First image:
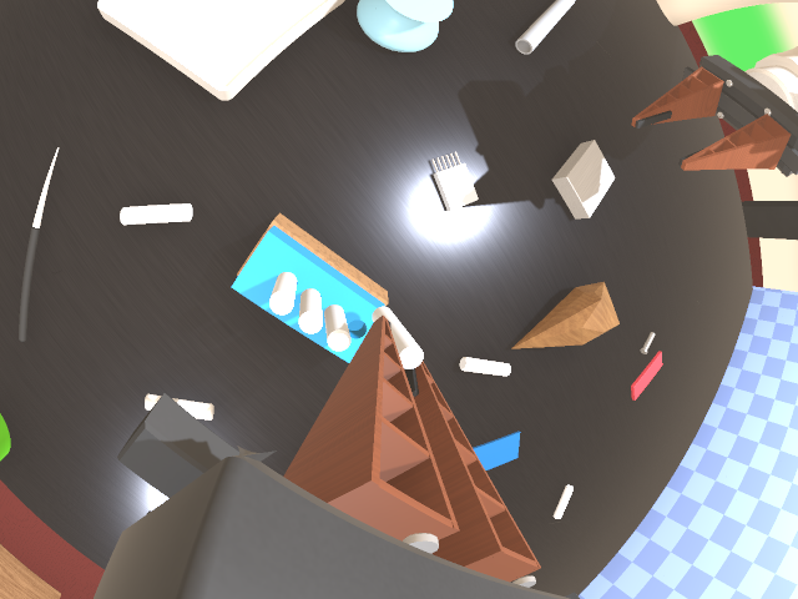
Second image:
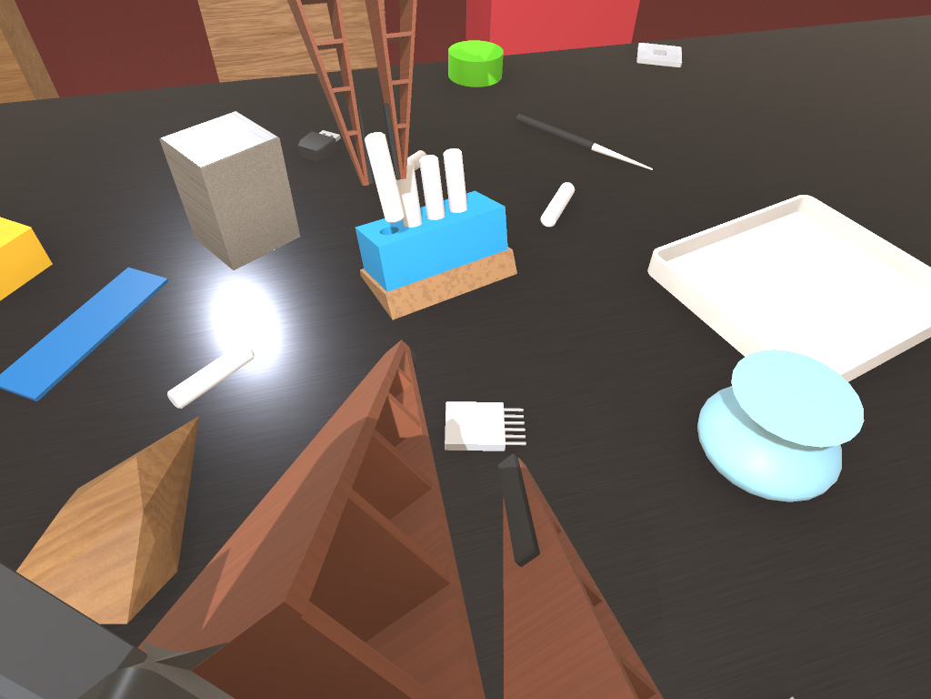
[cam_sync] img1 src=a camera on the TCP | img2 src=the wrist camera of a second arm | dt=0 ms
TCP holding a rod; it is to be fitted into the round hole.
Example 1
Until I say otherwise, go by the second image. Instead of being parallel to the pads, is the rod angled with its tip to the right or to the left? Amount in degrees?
right, 7°
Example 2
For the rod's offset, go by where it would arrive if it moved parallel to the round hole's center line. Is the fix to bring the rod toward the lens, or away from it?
Away from the lens, 13.7 mm.
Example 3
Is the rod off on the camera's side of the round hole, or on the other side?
the camera's side
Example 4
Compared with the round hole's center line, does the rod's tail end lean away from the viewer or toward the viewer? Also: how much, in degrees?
toward, 3°
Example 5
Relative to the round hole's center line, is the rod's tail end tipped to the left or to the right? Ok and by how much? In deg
left, 4°
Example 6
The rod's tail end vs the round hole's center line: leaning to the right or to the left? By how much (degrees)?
left, 4°
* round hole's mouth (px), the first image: [356, 329]
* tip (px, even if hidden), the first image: [381, 315]
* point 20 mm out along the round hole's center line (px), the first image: [362, 347]
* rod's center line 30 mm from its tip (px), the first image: [403, 346]
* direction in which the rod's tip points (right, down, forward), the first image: [-0.30, -0.34, 0.89]
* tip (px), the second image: [395, 219]
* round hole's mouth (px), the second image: [389, 230]
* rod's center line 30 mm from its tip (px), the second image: [379, 156]
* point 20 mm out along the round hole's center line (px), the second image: [382, 191]
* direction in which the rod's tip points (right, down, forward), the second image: [0.16, 0.78, 0.61]
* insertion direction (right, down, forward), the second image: [0.10, 0.82, 0.57]
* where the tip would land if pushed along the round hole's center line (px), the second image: [399, 240]
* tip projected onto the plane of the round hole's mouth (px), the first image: [377, 307]
